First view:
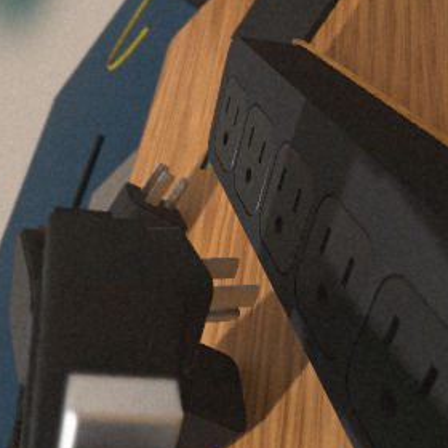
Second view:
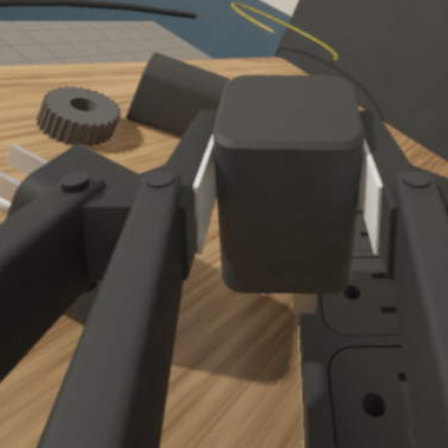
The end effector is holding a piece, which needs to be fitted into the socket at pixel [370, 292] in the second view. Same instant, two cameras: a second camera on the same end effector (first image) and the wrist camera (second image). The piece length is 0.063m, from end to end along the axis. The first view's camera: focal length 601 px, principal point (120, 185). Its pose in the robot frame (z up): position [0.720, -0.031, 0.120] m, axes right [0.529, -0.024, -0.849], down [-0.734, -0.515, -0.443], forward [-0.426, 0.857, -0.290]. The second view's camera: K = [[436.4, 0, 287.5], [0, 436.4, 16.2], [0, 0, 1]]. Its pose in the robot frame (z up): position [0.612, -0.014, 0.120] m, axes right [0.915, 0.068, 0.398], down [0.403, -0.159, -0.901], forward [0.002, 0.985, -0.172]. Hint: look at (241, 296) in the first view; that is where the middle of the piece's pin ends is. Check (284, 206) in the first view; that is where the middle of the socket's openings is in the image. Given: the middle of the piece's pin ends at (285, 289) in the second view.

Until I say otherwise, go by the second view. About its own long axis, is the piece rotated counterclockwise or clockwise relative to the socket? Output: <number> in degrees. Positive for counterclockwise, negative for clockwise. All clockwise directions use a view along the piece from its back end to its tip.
-1
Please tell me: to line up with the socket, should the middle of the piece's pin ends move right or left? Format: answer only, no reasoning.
Right
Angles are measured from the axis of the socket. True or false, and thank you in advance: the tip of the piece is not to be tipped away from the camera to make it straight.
True
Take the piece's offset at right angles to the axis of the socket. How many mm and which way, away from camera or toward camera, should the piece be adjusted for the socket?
9.7 mm away from the camera.
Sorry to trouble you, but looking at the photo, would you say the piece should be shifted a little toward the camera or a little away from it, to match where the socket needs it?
away
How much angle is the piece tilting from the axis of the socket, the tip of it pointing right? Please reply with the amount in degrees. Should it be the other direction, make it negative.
-2
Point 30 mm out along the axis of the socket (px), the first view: (177, 196)
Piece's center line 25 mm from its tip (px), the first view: (159, 299)
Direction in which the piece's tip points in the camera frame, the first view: [0.95, 0.02, 0.30]
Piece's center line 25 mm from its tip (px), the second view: (286, 224)
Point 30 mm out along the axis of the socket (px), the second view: (374, 204)
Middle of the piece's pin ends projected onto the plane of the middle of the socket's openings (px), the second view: (285, 311)
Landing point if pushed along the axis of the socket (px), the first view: (267, 298)
